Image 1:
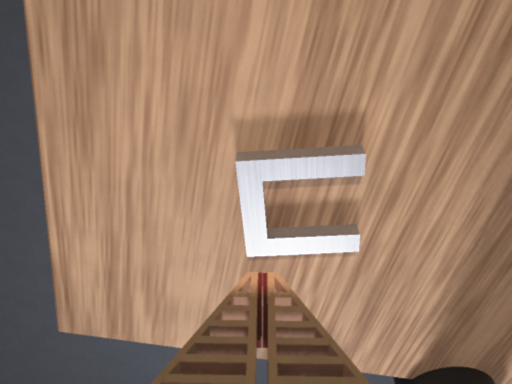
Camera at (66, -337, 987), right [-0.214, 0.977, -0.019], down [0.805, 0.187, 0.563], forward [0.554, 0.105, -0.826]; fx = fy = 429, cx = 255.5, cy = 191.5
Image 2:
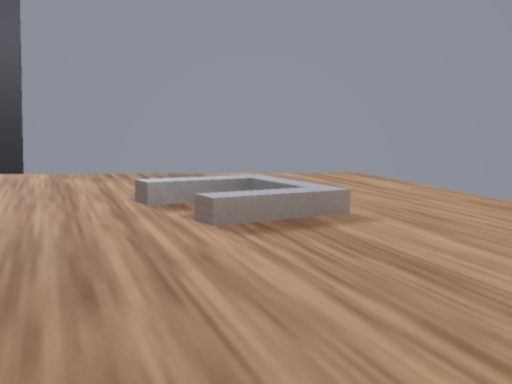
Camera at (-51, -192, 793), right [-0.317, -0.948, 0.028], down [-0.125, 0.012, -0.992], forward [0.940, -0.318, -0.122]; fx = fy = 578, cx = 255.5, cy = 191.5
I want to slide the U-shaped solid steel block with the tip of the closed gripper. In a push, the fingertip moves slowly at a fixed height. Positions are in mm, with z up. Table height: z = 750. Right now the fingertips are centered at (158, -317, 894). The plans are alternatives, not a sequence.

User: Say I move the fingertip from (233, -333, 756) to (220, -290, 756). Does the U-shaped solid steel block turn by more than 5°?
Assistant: Yes

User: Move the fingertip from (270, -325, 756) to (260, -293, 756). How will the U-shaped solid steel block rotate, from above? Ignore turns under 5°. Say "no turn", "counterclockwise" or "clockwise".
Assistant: counterclockwise

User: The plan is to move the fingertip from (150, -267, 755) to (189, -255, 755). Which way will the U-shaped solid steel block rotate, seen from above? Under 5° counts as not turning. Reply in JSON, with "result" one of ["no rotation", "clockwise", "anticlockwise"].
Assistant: {"result": "clockwise"}

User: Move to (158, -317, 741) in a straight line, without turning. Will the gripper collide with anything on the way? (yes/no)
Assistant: yes

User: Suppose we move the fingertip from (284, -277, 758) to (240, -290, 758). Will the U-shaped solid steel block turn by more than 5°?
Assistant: Yes.

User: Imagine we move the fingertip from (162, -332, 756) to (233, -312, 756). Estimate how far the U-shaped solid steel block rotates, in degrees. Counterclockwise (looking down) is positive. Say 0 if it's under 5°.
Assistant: 22
